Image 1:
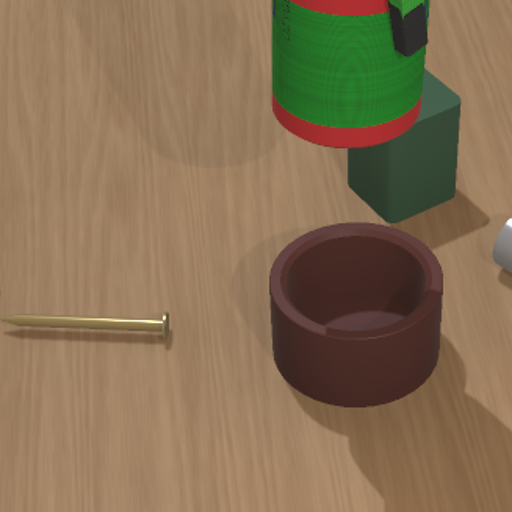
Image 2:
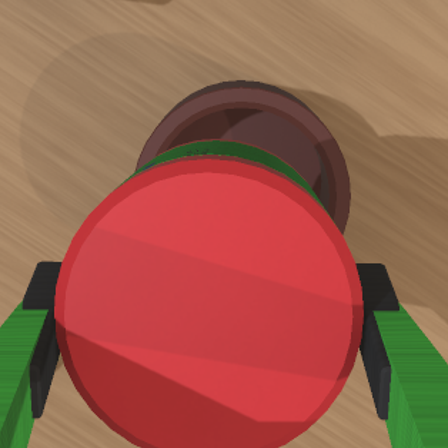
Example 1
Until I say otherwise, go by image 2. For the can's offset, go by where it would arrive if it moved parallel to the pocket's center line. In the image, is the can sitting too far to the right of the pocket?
No

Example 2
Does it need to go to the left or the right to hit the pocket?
right

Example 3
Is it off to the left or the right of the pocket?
left

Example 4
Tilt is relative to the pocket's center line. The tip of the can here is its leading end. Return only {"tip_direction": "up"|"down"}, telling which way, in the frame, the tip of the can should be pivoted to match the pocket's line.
{"tip_direction": "up"}

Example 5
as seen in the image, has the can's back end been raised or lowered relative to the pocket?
it's been raised.
